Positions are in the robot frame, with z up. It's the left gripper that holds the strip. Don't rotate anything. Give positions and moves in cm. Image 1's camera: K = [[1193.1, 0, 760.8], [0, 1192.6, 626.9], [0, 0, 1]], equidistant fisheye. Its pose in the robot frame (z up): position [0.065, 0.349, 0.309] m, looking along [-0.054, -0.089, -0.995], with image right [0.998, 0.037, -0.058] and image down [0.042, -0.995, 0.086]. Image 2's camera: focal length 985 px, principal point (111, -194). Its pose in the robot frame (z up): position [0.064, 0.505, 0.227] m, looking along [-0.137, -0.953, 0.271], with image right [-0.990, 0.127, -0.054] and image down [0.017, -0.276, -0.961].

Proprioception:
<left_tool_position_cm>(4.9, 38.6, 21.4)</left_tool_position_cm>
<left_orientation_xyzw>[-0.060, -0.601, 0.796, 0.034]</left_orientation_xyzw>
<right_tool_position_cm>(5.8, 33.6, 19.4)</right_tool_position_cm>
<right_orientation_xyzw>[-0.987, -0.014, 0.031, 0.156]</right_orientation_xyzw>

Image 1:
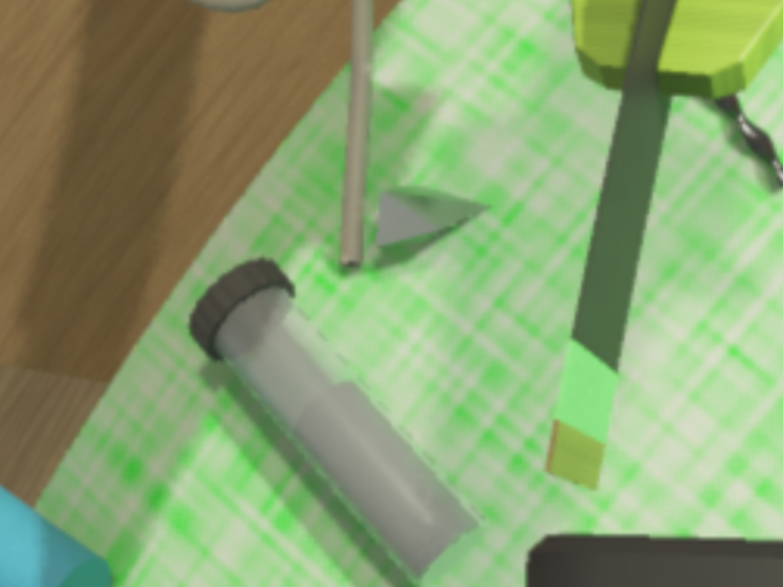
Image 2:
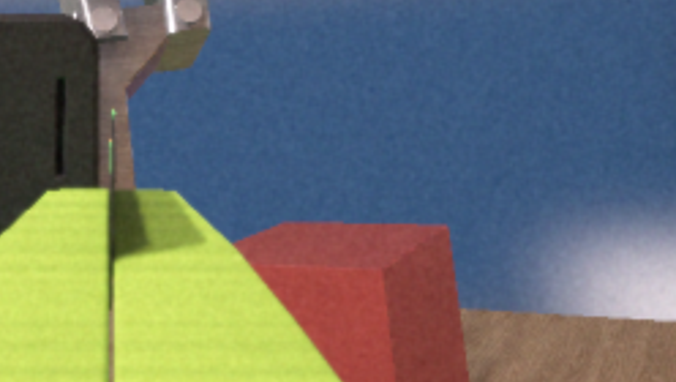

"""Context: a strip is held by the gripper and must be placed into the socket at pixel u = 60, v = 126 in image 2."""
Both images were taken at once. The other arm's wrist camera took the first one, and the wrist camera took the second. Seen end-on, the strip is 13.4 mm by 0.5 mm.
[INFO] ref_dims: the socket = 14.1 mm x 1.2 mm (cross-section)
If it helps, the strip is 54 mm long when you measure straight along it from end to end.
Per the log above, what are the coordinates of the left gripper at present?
(4.9, 38.6, 21.4)
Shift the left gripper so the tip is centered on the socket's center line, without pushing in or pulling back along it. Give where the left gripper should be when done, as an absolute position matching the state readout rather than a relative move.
(5.6, 38.6, 21.8)
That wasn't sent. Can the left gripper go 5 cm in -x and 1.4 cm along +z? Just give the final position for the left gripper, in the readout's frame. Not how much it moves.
(-0.1, 38.6, 22.8)
